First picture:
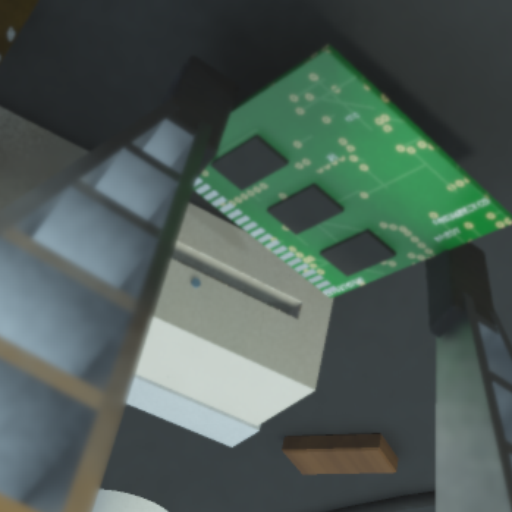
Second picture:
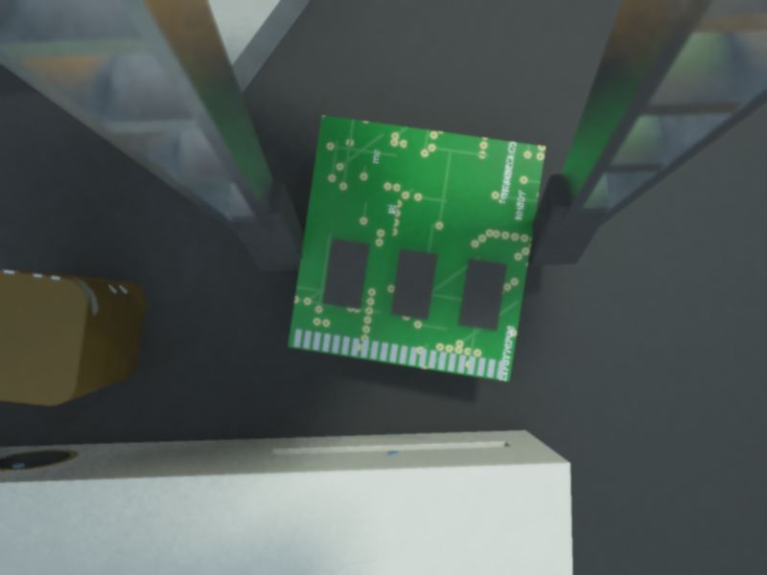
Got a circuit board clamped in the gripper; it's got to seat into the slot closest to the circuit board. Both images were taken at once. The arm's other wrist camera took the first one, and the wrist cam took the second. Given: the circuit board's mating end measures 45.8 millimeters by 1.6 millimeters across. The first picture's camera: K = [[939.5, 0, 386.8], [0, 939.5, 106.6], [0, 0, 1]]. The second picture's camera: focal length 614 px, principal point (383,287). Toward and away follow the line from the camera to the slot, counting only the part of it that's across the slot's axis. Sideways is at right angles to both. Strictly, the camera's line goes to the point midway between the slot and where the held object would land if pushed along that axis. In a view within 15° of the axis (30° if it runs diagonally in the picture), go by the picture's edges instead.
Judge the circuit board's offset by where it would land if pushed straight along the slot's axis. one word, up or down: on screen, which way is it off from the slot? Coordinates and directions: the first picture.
down
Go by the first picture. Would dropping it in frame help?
No
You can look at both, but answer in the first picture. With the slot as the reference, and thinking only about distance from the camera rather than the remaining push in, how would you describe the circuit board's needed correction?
Closer to the camera
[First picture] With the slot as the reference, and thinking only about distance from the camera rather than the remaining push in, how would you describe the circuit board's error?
Further from the camera than the target
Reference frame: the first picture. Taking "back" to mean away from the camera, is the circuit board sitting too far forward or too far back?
too far back
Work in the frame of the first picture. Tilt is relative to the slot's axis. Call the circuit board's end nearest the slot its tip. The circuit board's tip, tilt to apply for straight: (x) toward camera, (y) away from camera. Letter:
y
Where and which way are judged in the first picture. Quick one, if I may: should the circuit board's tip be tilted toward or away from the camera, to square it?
Away
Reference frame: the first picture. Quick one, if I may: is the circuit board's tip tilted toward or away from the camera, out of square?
Toward
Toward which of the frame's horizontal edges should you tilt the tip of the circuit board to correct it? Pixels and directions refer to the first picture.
Toward the bottom edge
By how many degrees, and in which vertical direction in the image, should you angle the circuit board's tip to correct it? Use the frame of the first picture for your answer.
10° down
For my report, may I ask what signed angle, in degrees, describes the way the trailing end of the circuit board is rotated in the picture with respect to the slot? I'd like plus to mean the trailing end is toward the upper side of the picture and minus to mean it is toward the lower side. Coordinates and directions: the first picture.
-10°
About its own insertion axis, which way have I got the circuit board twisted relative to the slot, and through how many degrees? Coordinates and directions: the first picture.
Clockwise, through 6 degrees.
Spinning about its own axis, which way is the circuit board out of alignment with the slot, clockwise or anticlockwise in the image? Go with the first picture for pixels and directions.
It's out clockwise.
